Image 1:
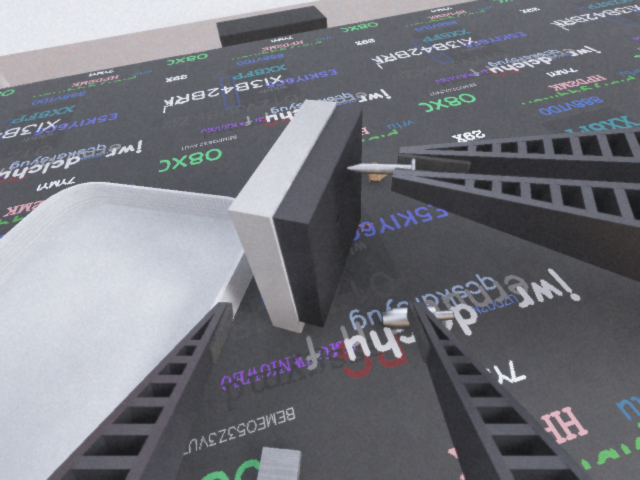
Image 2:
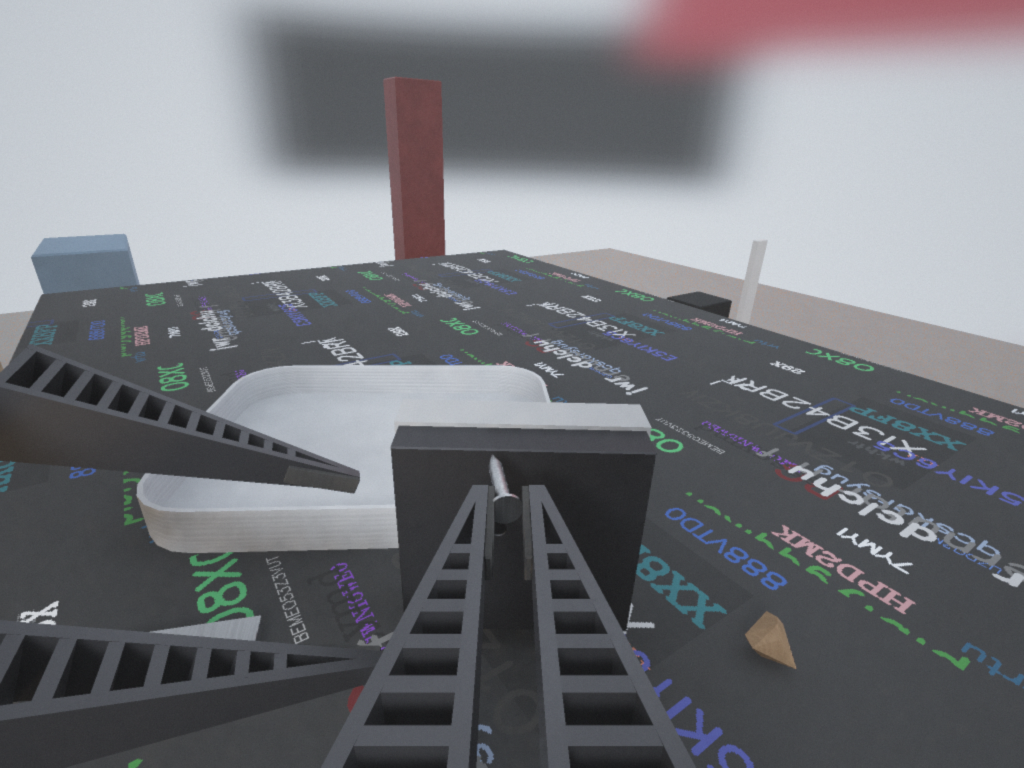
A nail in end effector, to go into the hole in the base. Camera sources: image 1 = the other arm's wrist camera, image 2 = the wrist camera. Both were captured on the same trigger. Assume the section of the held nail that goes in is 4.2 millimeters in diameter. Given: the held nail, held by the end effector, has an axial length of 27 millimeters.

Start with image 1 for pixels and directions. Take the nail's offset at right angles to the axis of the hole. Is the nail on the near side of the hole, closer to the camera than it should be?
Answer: Yes
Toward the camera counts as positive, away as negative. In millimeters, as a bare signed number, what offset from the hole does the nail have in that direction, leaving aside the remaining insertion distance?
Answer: 24.9
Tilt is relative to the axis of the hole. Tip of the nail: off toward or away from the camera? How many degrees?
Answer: Toward, 7°
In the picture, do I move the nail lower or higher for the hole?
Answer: Move it lower in the picture.
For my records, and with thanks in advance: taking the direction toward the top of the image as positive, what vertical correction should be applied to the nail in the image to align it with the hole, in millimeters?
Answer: -23.8 mm
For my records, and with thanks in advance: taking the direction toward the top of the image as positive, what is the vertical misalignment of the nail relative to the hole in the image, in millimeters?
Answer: +23.8 mm
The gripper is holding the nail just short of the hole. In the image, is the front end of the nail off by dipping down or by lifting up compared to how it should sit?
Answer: down
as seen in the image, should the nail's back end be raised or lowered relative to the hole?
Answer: it should be lowered.
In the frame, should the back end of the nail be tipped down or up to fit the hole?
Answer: down
